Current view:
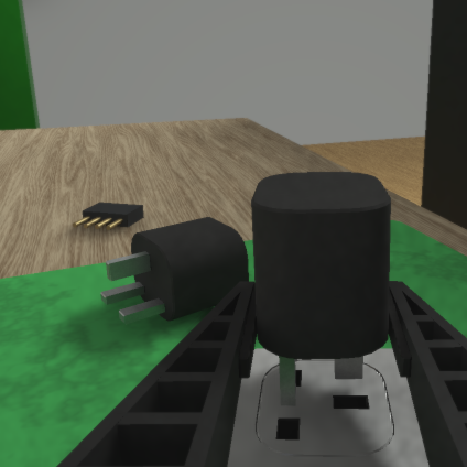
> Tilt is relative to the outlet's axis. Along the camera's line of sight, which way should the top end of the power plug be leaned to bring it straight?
Toward the camera
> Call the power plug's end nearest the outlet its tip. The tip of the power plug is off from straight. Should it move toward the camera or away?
away
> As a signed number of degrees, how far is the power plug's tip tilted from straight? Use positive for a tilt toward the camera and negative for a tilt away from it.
+2°
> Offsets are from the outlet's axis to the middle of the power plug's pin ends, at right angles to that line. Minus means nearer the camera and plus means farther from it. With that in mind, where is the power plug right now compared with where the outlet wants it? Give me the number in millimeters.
+6.5 mm
